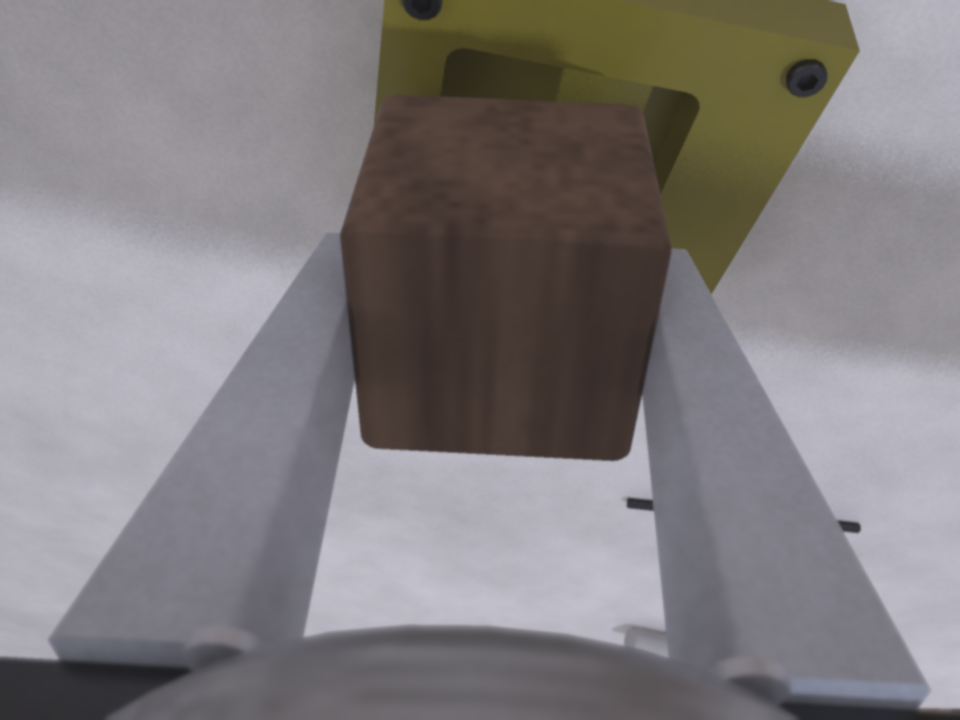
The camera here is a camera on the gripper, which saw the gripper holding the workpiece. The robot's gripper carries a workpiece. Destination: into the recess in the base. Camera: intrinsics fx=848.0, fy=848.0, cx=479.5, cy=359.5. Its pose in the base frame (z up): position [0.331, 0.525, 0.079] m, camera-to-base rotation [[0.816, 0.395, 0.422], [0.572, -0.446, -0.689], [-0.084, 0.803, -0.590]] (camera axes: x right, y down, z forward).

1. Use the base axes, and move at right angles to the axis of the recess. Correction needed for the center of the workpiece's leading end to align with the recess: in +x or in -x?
+x
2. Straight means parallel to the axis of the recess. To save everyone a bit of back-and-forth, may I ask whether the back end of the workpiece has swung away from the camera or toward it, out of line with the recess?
Toward
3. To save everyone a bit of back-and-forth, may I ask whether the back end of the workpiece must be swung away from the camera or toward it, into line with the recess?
Away
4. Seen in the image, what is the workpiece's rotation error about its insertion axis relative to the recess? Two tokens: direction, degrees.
anticlockwise 9
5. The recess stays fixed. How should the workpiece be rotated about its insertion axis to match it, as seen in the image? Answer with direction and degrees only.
clockwise 9 degrees
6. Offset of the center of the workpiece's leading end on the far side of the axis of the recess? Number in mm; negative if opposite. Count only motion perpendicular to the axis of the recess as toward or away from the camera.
-1.1
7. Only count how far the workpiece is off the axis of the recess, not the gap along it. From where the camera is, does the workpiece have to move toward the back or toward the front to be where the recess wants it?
back
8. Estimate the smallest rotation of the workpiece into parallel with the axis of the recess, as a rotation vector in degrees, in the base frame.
[11, 5, 0]
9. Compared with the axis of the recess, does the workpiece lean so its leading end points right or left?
left
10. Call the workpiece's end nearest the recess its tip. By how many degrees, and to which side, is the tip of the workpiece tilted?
2° to the left
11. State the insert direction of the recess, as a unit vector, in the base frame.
[0.00, 0.00, -1.00]
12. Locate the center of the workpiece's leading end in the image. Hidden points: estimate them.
x=506, y=211
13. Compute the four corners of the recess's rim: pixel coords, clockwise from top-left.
x=447, y=44, x=705, y=96, x=625, y=268, x=418, y=231
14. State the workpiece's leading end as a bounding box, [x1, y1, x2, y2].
[386, 97, 638, 307]
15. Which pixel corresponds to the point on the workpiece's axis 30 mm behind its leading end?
x=500, y=329
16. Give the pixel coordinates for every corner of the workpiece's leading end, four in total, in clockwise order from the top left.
x=386, y=97, x=638, y=108, x=607, y=307, x=397, y=297
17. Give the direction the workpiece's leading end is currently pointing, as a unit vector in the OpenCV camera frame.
[0.05, -0.66, 0.75]
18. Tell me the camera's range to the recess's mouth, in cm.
14.9 cm
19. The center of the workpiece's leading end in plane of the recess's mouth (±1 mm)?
no
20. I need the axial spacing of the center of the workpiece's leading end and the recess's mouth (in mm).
11.9 mm
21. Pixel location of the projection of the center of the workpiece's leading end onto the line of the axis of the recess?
x=545, y=219
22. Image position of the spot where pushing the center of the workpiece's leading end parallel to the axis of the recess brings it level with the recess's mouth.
x=511, y=162
